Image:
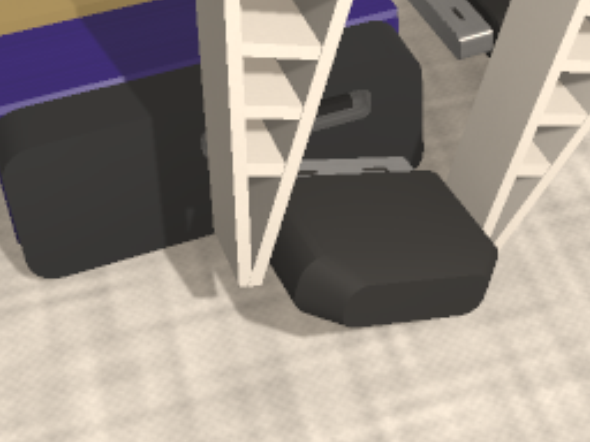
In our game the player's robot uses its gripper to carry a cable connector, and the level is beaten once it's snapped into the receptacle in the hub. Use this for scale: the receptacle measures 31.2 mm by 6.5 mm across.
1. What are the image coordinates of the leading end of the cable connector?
(326, 173)

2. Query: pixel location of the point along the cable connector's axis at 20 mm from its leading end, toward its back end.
(377, 244)

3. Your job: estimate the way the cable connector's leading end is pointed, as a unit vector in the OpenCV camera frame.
[-0.47, -0.56, 0.68]

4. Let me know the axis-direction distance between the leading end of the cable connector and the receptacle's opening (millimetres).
11.3

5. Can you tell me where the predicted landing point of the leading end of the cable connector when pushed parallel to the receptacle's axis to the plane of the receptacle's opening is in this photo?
(305, 135)

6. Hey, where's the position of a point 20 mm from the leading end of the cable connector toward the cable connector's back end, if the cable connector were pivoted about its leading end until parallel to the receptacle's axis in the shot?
(369, 247)

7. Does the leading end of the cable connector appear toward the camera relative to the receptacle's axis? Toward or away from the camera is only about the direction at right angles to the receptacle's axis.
no

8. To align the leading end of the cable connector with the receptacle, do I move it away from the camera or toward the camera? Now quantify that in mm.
4.4 mm toward

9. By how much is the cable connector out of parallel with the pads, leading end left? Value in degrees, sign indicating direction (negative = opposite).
4

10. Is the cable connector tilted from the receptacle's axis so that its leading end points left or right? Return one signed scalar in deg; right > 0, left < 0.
-4

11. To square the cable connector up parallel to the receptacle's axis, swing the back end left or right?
left

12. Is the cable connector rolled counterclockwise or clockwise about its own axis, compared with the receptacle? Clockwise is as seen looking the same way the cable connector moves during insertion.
clockwise

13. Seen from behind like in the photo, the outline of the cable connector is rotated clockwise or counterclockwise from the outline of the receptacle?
clockwise

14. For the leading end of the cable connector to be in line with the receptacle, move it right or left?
left

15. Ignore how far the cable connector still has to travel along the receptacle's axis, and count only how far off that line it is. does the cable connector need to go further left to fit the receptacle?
yes
